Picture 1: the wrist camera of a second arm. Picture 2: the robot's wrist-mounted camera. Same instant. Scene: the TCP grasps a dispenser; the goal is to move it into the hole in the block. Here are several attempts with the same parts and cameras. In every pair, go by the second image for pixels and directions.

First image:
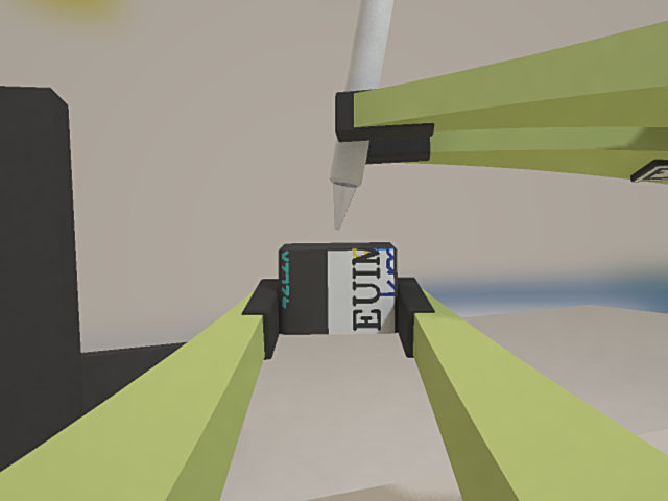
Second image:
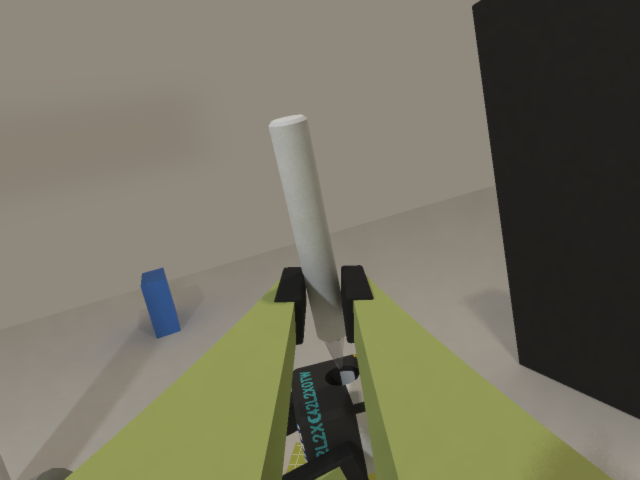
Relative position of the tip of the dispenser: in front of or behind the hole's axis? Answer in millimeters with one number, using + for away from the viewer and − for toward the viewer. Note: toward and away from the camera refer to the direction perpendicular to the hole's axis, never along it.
-3
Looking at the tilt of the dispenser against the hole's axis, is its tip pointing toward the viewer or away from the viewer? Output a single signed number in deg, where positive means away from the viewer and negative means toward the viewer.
11
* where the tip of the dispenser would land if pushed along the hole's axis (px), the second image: (342, 379)
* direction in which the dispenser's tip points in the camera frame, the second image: [0.18, 0.89, 0.41]

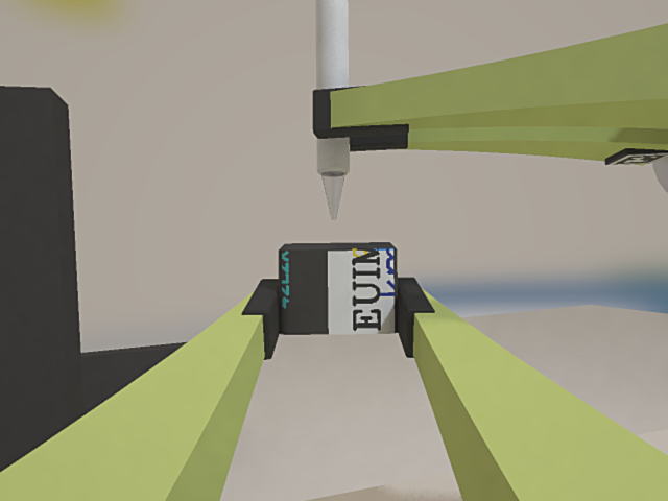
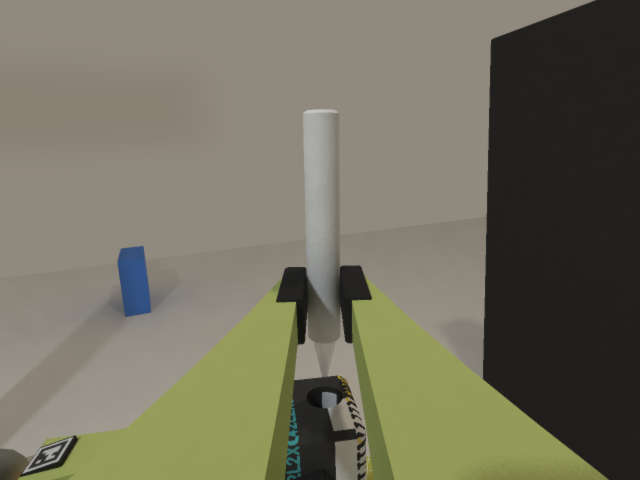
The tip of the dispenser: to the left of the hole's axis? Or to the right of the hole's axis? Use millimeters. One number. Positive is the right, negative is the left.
0
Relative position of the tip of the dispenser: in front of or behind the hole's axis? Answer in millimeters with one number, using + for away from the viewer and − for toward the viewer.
-2
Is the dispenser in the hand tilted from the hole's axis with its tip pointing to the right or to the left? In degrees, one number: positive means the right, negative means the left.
-1
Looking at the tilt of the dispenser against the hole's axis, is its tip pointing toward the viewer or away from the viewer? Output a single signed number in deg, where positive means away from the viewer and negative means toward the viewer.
0
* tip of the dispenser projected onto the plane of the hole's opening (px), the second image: (325, 399)
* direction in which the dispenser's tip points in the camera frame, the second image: [0.02, 0.97, 0.23]

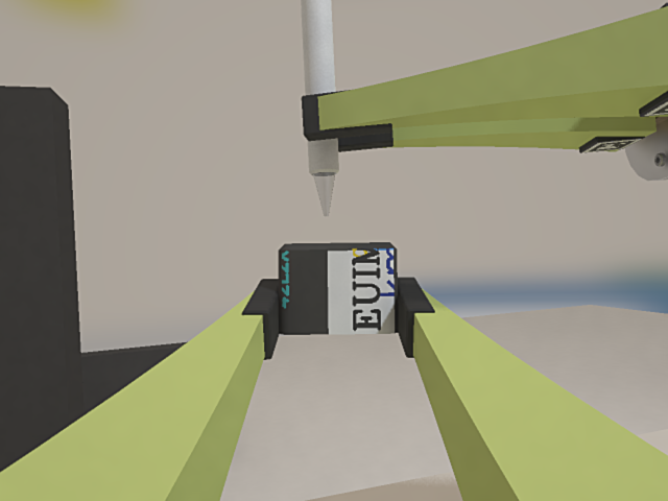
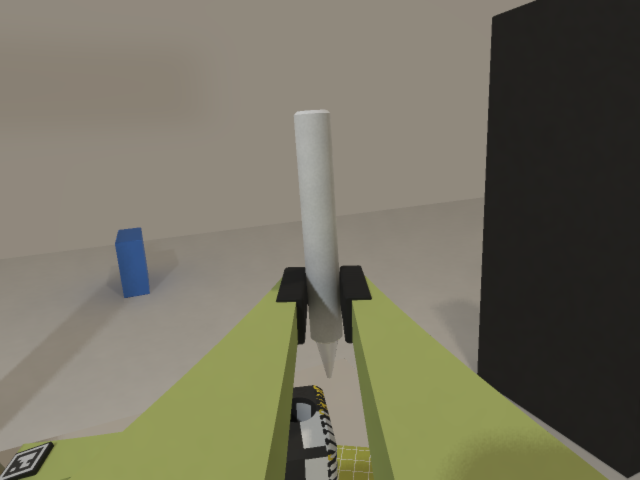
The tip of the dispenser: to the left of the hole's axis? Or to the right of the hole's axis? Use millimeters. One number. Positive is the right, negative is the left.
12
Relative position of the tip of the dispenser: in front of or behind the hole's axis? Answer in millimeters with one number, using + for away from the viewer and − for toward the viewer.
2
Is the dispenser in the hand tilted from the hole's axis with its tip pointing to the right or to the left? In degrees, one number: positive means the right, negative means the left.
2
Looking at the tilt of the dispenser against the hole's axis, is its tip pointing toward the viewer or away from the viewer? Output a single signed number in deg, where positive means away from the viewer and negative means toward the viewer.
-2
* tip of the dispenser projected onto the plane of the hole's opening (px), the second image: (330, 403)
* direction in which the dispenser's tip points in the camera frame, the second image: [0.06, 0.97, 0.24]

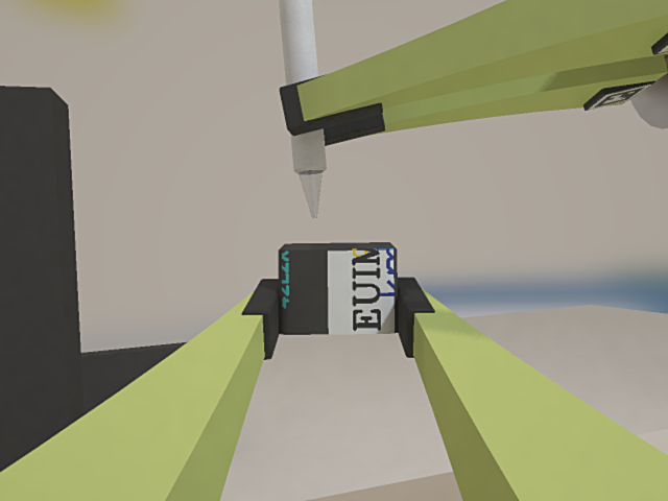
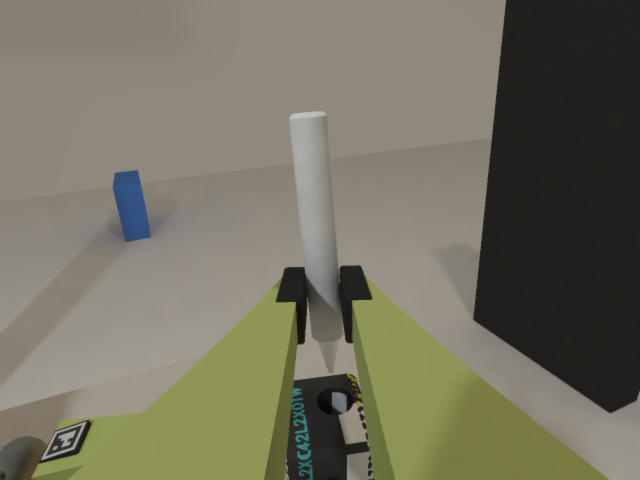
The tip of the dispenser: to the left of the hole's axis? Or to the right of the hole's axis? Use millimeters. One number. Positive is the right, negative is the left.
-1
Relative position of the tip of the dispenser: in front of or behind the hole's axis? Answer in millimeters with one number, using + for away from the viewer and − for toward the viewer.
5
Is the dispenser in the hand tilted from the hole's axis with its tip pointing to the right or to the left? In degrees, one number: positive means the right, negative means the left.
3
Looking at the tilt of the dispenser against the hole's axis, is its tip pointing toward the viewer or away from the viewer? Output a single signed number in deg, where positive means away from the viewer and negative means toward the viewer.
-4
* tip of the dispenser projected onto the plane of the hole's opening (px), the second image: (331, 391)
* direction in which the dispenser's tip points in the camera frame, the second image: [0.08, 0.94, 0.34]

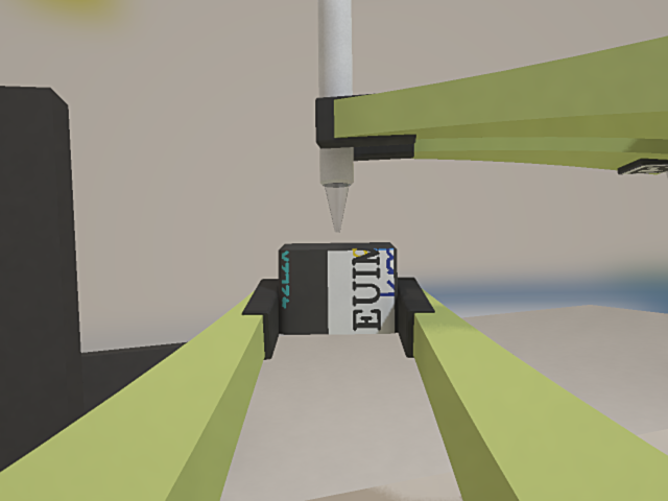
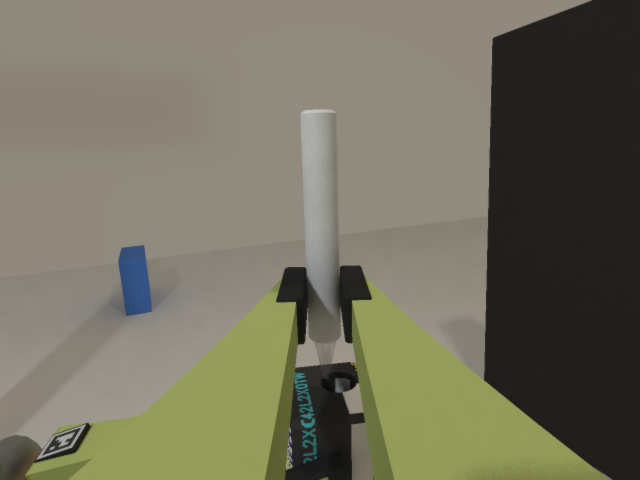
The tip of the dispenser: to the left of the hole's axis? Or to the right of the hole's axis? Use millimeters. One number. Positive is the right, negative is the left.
-5
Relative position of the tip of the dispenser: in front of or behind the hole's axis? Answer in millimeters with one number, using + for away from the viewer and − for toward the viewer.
-4
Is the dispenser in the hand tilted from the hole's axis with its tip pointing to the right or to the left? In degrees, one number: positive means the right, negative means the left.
0
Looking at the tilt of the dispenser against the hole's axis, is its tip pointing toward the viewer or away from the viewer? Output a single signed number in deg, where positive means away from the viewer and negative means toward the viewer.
0
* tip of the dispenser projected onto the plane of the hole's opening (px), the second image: (326, 387)
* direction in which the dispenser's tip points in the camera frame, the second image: [0.03, 0.97, 0.23]
